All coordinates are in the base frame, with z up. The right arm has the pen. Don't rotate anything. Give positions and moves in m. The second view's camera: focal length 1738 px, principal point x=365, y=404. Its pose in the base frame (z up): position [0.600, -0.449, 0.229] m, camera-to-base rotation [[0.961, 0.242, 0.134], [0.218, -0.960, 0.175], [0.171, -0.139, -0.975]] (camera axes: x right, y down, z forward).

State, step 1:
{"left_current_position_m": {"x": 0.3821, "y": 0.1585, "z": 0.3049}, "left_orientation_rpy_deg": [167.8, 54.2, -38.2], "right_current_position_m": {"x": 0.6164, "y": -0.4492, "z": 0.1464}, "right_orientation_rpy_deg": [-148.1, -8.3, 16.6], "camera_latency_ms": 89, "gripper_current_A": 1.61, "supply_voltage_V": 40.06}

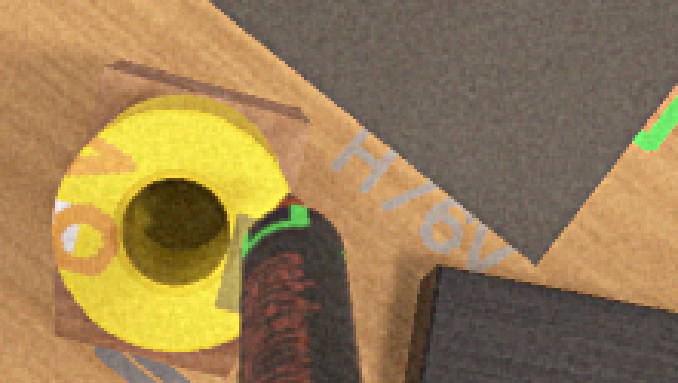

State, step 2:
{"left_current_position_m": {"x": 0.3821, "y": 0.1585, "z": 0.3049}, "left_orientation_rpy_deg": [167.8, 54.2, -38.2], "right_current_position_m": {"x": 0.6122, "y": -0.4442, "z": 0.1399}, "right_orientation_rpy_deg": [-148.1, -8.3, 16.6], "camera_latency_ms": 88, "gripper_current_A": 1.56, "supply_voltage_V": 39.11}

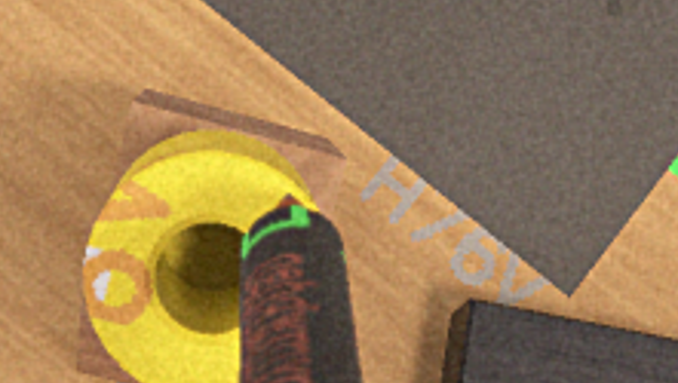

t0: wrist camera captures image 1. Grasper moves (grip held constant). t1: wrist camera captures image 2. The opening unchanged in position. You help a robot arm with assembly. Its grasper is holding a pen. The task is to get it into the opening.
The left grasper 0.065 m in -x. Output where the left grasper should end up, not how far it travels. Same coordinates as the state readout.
{"x": 0.3171, "y": 0.1585, "z": 0.3049}
